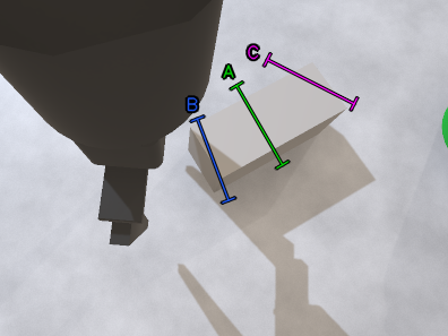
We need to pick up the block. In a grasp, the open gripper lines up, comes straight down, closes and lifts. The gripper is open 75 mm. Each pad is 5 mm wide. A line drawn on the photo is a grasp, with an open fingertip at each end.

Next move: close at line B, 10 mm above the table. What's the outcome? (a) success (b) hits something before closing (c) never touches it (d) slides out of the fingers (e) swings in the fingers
a
